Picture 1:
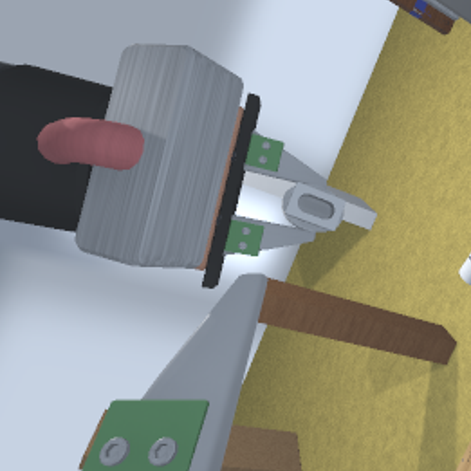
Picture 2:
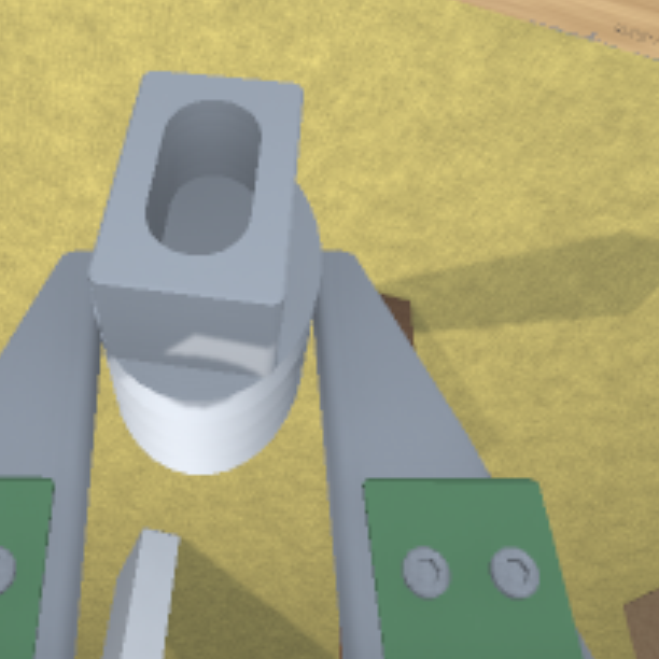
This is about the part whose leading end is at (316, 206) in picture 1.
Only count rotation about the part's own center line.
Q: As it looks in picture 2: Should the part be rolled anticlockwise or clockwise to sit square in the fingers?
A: anticlockwise
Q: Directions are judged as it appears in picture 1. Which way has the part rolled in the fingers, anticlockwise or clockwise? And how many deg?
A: clockwise, 8°
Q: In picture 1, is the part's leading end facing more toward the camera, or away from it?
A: toward
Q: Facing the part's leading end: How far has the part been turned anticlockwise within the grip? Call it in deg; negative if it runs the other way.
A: -8
